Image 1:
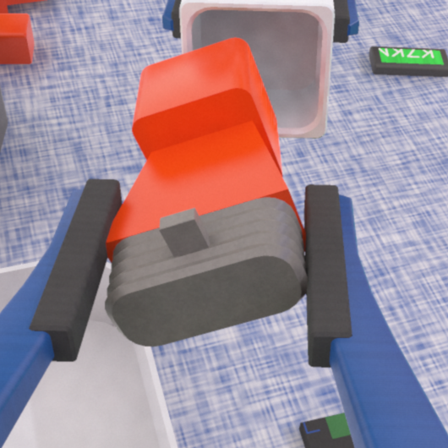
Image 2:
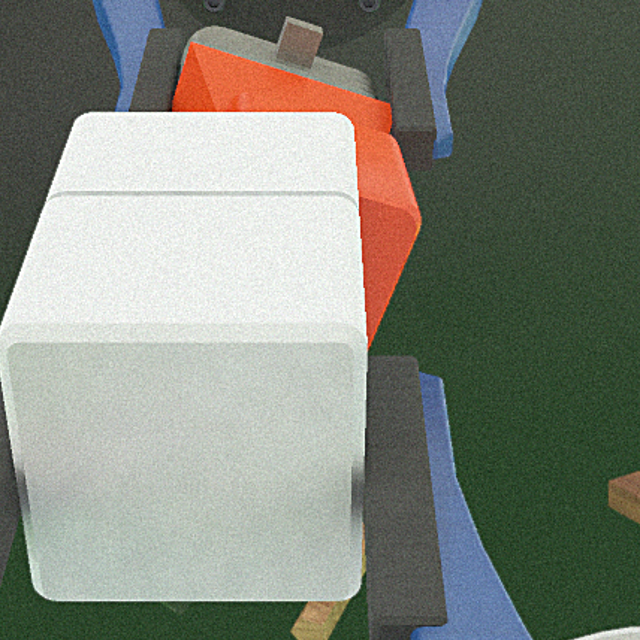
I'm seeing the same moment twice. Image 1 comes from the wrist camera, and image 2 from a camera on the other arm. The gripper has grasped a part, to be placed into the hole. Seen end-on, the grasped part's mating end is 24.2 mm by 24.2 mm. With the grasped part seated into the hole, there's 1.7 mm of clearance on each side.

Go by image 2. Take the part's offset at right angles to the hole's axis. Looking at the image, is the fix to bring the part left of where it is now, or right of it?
The fix is to bring it left.
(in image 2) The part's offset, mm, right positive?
10 mm
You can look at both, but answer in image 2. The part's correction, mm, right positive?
-10 mm
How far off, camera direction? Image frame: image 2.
4 mm too far from the camera.
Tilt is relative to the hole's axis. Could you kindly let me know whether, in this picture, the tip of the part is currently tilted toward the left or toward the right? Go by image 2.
The tip is tilted toward the right.
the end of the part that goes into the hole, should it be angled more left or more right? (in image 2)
left
